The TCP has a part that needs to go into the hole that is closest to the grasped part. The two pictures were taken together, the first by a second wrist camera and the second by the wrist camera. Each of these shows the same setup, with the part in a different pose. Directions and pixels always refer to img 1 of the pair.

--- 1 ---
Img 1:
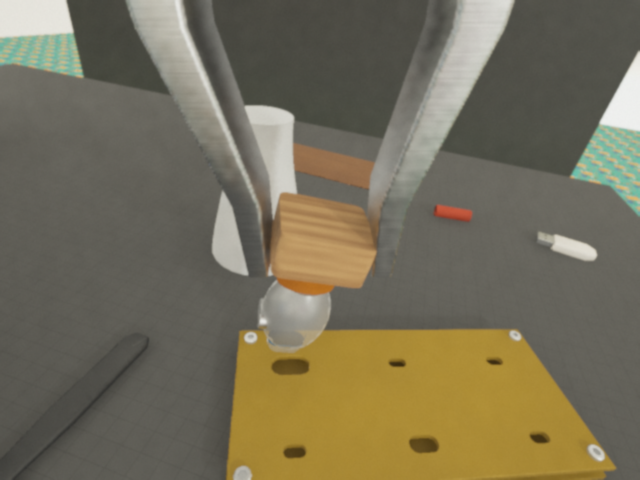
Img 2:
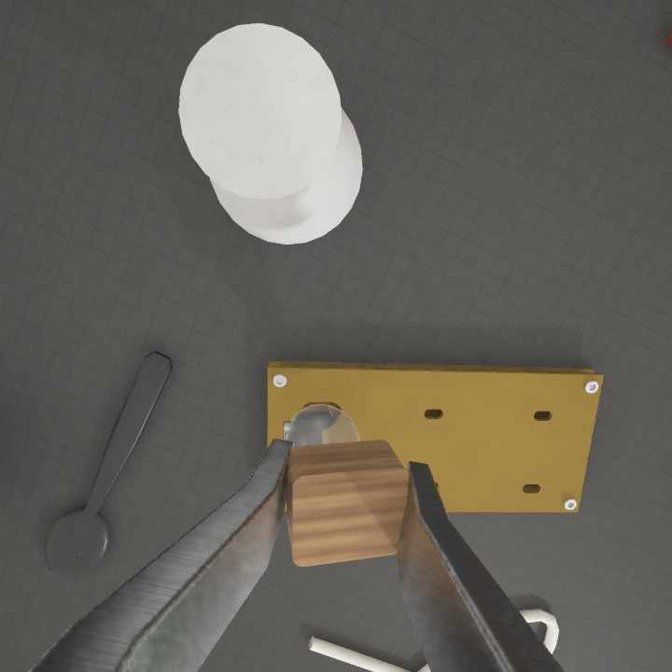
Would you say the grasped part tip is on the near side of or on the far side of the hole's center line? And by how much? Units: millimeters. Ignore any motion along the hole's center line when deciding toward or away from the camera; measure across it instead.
2.2 mm to the far side
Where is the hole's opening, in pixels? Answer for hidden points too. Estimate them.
(290,364)
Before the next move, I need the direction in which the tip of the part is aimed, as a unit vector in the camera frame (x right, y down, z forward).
[-0.28, 0.80, 0.54]

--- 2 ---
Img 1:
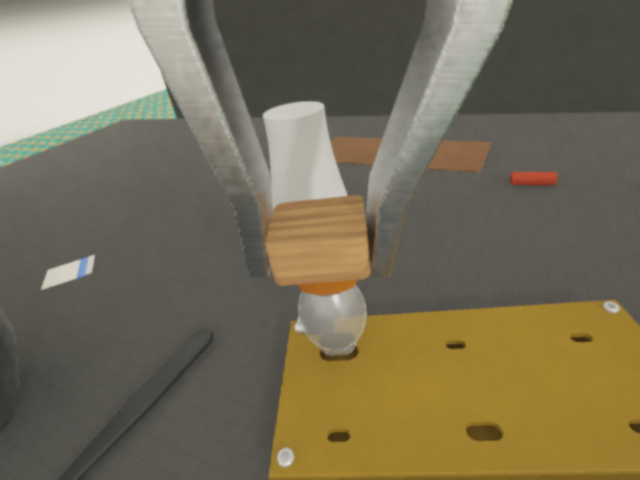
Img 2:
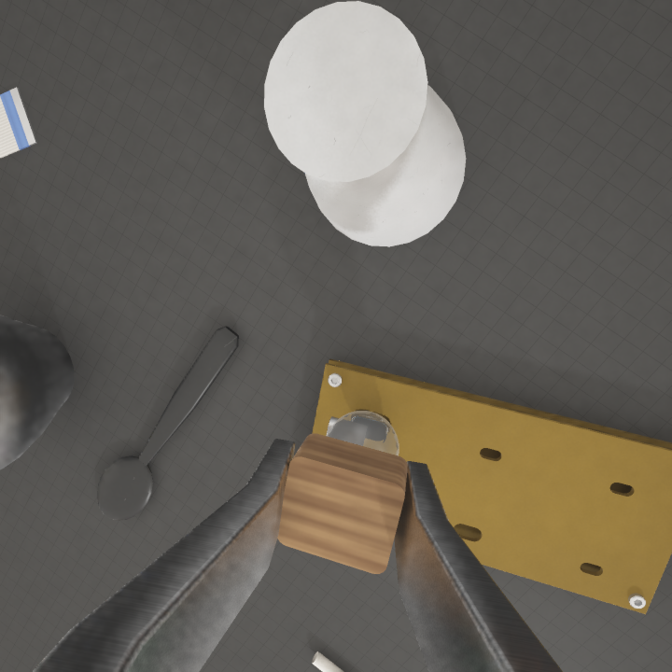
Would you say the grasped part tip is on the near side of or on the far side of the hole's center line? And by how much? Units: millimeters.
0.0 mm
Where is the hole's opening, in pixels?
(338,351)
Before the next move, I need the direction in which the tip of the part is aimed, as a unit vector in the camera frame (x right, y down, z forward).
[0.14, 0.82, 0.55]
